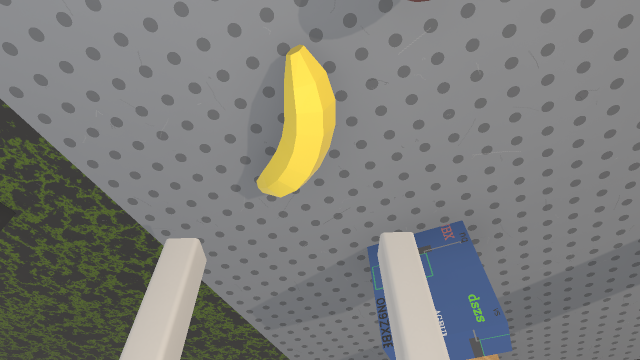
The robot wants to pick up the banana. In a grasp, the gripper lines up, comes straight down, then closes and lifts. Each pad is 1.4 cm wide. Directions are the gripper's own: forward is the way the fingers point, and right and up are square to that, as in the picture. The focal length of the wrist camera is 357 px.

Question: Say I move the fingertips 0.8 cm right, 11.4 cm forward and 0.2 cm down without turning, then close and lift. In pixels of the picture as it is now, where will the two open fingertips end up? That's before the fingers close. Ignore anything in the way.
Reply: [260, 98] and [363, 96]

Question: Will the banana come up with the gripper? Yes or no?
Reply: Yes
